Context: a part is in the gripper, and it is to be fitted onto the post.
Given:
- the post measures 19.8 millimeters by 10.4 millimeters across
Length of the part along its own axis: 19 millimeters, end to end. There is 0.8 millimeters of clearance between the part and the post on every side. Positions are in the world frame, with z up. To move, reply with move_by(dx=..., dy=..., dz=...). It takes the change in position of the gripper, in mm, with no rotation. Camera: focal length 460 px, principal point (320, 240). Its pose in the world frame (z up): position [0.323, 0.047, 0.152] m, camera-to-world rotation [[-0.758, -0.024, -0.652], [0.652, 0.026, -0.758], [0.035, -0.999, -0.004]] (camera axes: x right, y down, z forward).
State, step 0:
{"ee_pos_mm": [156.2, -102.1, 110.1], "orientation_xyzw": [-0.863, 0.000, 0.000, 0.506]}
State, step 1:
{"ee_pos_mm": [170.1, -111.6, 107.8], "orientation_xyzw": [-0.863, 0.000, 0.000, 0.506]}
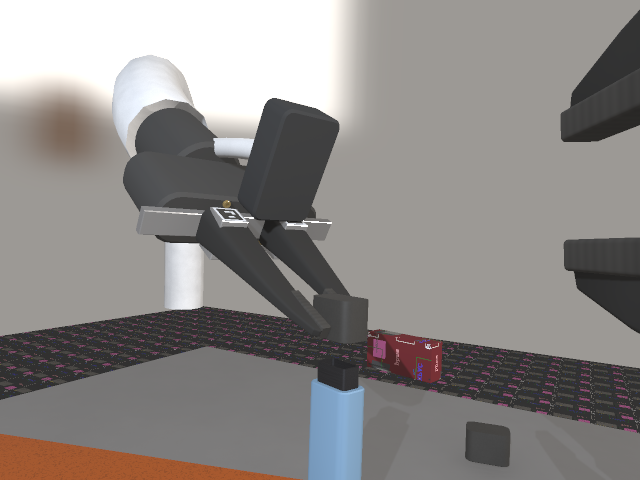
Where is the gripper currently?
[170.1, -111.6, 107.8]
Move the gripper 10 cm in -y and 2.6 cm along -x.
move_by(dx=-26.0, dy=-100.0, dz=0.0)
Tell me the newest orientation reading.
[-0.863, 0.000, 0.000, 0.506]
